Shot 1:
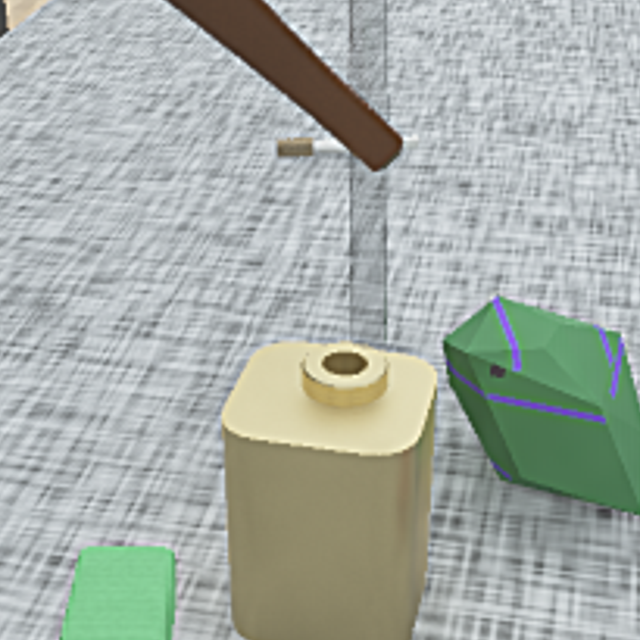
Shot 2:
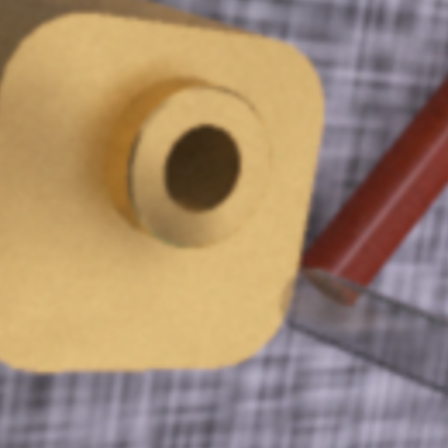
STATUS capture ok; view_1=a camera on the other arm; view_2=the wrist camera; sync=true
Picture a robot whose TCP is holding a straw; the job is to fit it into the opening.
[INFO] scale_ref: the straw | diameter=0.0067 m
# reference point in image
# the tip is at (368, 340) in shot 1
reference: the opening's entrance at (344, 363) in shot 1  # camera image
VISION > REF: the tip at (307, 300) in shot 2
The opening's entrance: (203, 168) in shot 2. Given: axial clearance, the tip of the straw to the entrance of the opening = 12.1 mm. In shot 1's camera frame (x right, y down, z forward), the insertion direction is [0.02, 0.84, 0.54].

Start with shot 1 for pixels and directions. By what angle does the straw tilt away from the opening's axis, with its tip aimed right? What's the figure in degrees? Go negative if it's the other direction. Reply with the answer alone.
1

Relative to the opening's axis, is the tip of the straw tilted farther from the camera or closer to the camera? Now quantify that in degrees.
2 degrees closer

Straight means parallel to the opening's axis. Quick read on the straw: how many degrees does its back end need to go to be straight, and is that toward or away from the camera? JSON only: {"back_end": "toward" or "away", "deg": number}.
{"back_end": "toward", "deg": 2}

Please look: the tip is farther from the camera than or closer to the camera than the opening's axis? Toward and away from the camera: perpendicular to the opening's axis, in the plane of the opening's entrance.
closer

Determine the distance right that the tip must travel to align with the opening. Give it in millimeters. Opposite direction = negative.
-4

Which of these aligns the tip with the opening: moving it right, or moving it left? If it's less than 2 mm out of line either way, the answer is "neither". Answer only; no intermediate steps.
left
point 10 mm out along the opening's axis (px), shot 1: (345, 319)
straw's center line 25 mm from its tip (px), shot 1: (368, 214)
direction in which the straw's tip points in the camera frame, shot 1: [0.03, 0.86, 0.50]
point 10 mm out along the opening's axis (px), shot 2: (259, 191)
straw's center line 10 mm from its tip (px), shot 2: (366, 324)
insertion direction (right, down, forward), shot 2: [-0.69, -0.28, 0.67]
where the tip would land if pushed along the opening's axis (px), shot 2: (240, 269)
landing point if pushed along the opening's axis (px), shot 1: (367, 395)

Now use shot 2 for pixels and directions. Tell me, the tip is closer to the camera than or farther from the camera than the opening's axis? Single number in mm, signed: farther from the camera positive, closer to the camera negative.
9

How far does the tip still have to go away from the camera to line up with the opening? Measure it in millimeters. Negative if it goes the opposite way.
-9

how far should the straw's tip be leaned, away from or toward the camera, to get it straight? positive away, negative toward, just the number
-2°

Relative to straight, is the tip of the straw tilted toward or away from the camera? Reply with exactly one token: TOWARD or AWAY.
AWAY
